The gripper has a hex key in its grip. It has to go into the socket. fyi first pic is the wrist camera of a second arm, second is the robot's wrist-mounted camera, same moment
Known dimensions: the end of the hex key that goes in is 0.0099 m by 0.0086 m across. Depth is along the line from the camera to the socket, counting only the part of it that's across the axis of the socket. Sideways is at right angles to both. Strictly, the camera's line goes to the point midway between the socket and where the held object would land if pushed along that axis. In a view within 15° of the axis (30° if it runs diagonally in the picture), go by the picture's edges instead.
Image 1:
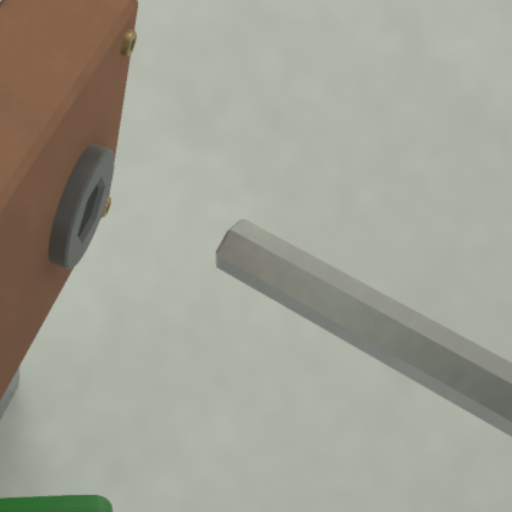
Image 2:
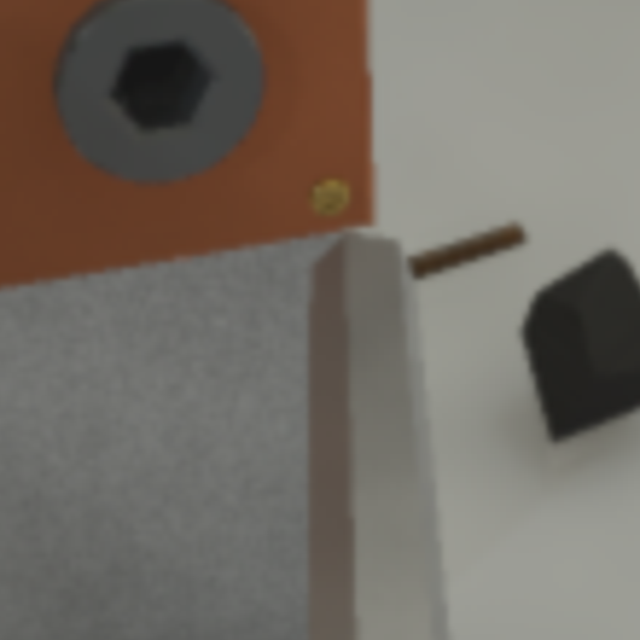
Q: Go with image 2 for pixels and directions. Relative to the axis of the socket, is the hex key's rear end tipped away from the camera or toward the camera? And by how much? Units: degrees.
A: Toward, 7°
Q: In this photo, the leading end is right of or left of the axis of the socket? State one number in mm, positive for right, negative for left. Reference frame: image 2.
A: 9.0
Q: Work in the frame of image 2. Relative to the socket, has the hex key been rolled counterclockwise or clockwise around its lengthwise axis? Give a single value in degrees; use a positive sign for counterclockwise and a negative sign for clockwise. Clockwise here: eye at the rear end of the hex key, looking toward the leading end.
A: -13
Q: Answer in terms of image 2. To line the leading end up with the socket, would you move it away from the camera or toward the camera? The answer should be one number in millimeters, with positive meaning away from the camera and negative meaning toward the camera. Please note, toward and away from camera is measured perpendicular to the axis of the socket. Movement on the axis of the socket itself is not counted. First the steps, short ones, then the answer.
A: Image 2: leading end at (362, 272), socket at (162, 90)
Image 1: leading end at (227, 241), socket at (91, 210)
Let g be the gap along the axis, d the offset away from image 2's camera, and s the offset to the right in image 2
s ≈ 9.0 mm
In image 2 it looks 22.7 mm out along the axis: 0.45 g + 0.89 d - 0.05 s = 22.7
In image 1 it looks 24.6 mm out along the axis: 0.98 g + 0.18 d + 0.07 s = 24.6
Solving: g = 21.7 mm, d = 15.0 mm
Final answer: -15.0
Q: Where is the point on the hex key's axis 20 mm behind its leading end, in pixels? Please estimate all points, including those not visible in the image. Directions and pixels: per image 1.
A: (329, 298)
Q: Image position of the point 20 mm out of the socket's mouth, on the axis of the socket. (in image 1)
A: (207, 251)
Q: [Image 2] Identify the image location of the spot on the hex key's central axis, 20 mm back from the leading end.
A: (368, 393)
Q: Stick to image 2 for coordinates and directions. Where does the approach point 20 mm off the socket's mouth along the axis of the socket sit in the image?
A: (204, 184)
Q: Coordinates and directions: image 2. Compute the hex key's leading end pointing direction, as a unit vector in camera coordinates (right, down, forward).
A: [-0.02, -0.39, 0.92]
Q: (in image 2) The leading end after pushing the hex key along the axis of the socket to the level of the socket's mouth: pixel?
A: (302, 166)
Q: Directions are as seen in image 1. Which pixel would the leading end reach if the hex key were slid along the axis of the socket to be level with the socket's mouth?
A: (114, 202)
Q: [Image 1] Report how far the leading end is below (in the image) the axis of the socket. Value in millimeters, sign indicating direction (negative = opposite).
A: -2.6
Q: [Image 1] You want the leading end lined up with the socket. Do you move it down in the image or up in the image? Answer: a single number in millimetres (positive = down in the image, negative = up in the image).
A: 2.6
